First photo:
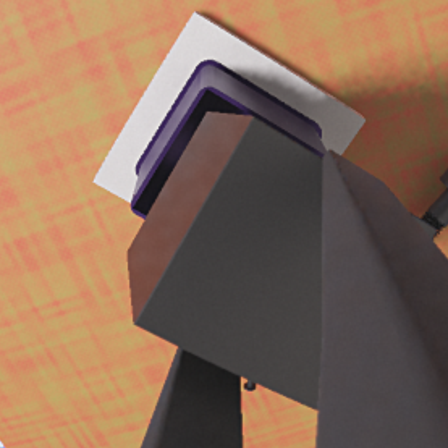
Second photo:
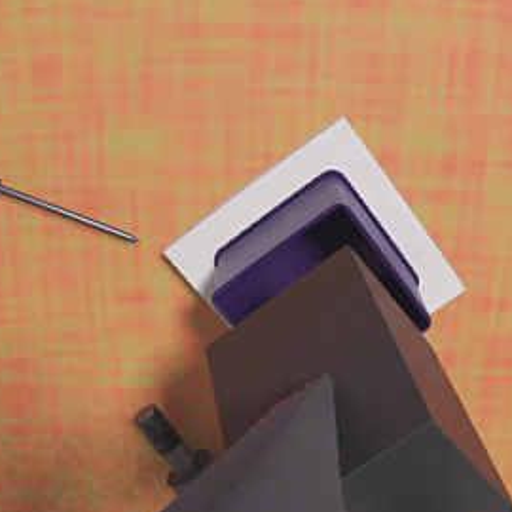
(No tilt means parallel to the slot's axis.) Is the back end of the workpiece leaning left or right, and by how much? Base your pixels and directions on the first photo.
Right, 9°
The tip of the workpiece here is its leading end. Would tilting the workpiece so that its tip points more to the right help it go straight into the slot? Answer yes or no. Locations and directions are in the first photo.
yes
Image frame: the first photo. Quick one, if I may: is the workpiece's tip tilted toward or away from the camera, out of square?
Away
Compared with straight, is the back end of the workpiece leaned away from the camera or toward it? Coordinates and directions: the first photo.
Toward the camera
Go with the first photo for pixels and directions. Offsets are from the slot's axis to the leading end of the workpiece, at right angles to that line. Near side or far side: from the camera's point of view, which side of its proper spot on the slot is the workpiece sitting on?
Far side
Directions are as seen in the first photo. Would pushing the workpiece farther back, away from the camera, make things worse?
Yes
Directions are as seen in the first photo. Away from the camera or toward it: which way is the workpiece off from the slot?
away
